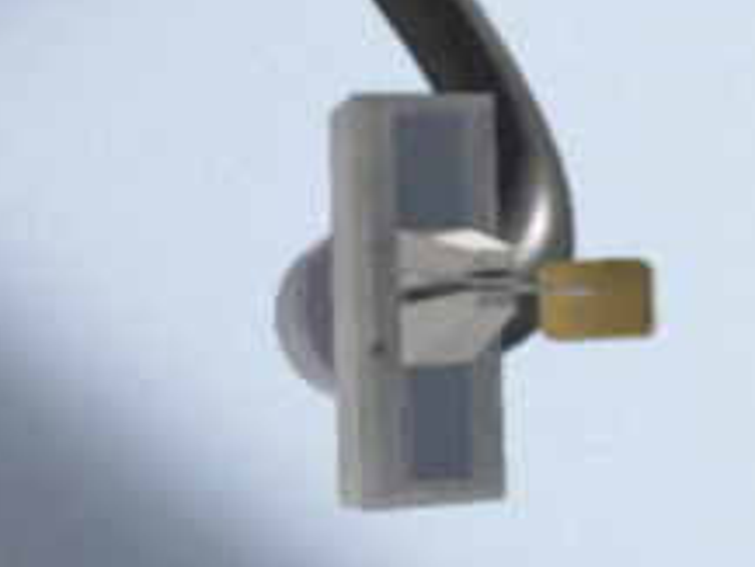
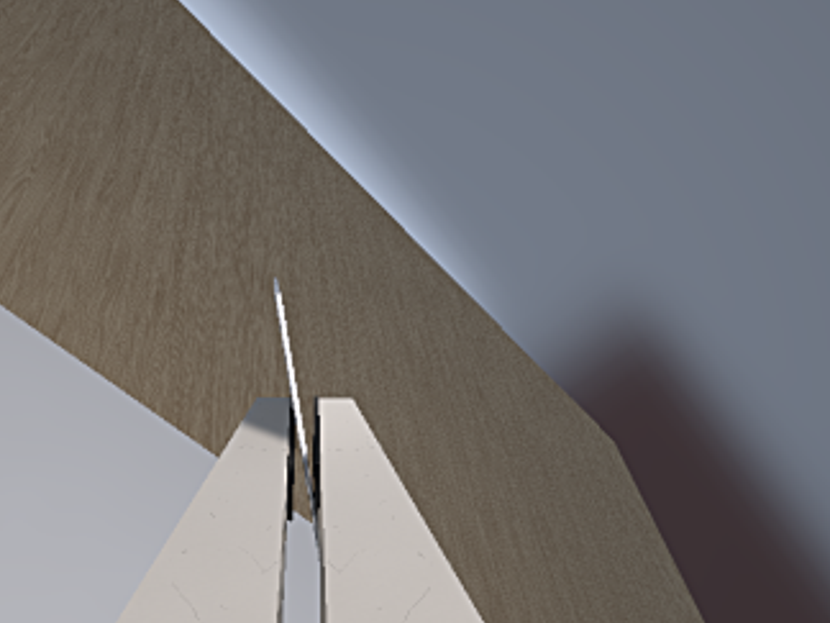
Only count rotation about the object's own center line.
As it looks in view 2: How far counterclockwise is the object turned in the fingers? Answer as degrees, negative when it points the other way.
10

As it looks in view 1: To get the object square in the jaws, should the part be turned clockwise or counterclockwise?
Counterclockwise
